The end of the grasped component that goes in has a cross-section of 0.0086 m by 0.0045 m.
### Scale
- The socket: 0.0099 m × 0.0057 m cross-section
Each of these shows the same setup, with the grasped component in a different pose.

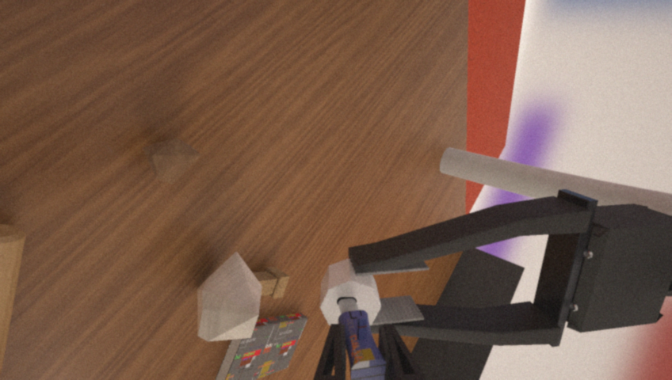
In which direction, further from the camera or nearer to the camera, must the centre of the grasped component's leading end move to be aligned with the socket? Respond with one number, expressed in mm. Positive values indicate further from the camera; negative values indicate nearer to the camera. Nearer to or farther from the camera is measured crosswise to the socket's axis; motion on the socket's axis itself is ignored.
0.3
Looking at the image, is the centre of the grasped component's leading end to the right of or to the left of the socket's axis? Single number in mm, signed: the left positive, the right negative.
0.0
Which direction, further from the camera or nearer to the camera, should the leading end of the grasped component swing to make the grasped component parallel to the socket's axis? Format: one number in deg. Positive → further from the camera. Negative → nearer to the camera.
3

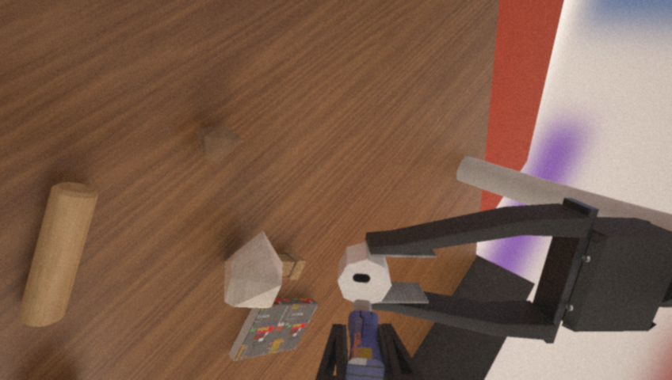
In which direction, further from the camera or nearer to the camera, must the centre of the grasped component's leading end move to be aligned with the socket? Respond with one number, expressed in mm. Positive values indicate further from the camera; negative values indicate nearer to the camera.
0.0
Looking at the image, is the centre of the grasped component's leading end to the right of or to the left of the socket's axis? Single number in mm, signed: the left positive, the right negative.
0.0
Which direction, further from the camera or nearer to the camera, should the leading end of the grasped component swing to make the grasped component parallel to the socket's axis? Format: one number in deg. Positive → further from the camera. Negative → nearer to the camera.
0

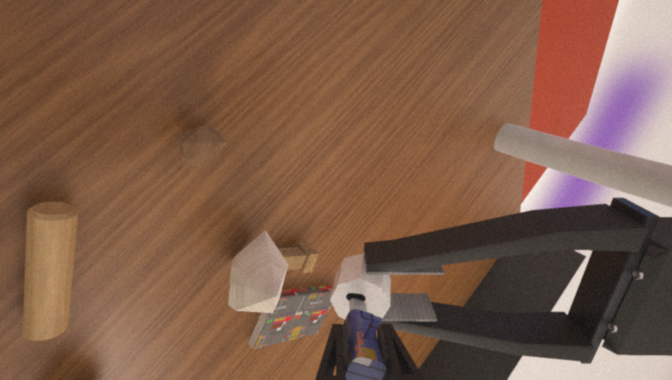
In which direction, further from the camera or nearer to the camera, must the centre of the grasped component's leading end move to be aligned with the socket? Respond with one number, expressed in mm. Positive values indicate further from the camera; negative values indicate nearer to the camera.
-0.7
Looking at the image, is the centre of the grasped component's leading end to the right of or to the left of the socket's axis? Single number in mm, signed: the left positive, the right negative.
-1.2
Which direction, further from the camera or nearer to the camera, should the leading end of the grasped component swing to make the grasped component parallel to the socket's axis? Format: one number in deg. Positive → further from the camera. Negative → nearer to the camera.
-7

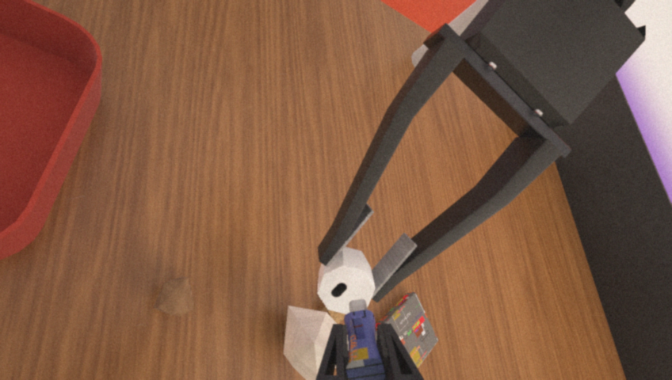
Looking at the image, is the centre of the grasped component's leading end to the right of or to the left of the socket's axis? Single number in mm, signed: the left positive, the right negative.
-8.7
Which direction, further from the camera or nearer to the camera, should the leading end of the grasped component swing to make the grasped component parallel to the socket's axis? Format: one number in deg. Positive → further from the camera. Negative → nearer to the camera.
0

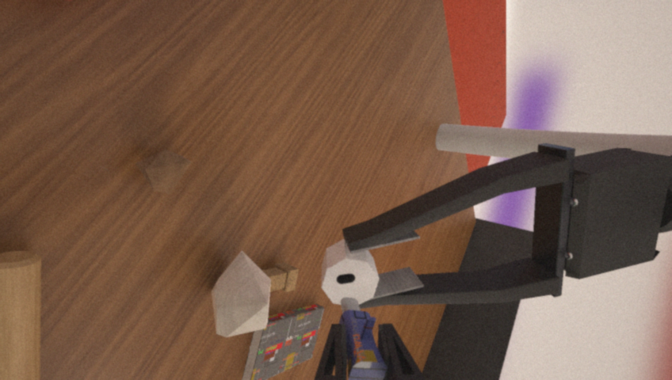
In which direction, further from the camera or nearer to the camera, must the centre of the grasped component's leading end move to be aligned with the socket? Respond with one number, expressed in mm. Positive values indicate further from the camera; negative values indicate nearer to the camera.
-5.0
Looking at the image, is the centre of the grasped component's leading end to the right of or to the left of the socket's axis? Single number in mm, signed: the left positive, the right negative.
-0.4
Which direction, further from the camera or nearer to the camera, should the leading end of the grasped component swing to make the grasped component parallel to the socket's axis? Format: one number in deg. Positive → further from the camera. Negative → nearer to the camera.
4

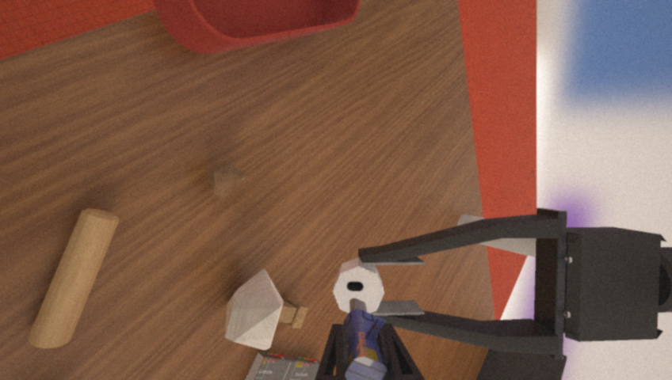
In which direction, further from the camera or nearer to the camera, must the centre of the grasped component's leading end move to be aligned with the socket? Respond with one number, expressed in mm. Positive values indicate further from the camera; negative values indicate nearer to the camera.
2.0
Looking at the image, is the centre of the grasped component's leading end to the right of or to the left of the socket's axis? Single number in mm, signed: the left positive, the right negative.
-1.4
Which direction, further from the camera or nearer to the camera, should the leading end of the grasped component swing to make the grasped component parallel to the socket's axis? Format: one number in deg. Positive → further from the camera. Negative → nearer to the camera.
16

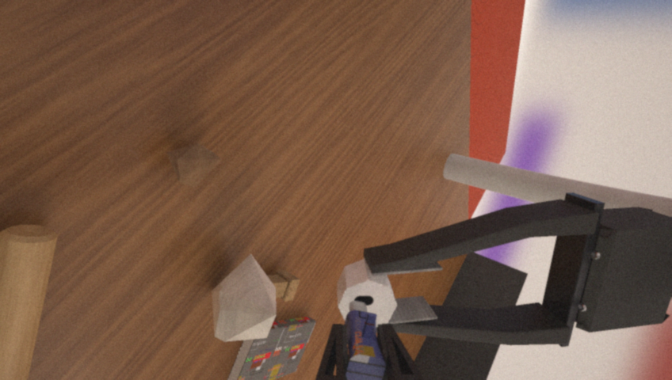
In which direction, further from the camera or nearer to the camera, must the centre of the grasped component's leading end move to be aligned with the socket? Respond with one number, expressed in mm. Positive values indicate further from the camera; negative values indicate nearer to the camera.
1.6
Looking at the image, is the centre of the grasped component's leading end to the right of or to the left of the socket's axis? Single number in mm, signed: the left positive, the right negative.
3.4
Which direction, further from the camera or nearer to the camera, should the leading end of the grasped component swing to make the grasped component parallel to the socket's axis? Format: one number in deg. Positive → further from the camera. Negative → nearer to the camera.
-2

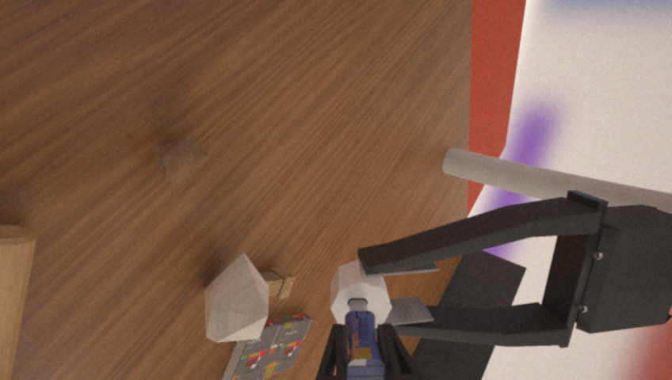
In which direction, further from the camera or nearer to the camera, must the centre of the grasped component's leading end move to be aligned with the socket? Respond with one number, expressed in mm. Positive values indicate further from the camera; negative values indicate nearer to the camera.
0.0
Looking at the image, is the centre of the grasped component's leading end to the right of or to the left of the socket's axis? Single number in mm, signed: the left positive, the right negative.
0.0
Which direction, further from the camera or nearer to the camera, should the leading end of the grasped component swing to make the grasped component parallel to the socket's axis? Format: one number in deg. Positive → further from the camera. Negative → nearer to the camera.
0
